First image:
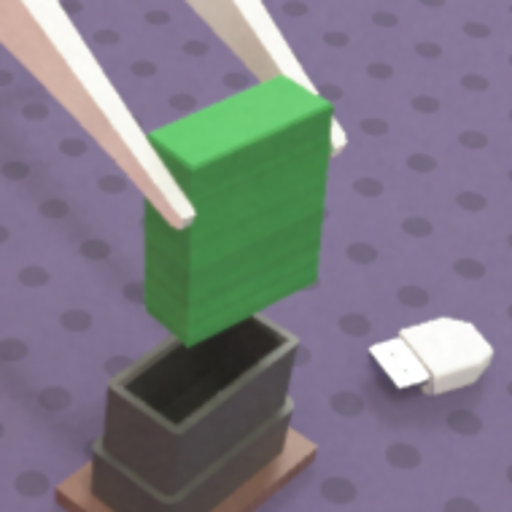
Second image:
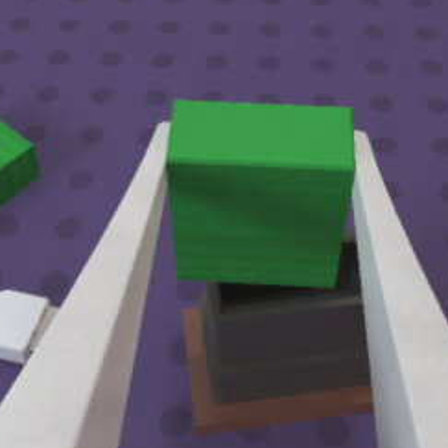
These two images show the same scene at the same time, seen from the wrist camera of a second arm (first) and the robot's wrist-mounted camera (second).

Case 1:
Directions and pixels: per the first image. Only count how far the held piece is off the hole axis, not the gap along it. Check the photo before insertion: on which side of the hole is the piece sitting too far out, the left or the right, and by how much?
The right, 4 mm
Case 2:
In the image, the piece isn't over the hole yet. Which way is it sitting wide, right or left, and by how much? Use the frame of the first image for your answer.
Right, 4 mm
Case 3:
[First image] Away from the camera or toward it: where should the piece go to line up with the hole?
Toward it
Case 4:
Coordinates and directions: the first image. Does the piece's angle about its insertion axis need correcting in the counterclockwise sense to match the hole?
Yes.
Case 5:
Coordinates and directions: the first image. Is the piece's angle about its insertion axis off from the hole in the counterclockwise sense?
No.
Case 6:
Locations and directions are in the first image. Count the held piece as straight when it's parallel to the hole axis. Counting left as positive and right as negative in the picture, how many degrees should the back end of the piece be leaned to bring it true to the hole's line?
-5.1°
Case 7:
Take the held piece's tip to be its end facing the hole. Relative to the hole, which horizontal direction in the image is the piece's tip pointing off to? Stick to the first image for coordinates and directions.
Right
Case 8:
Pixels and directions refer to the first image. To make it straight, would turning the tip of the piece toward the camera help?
No
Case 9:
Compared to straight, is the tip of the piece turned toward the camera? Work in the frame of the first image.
Yes
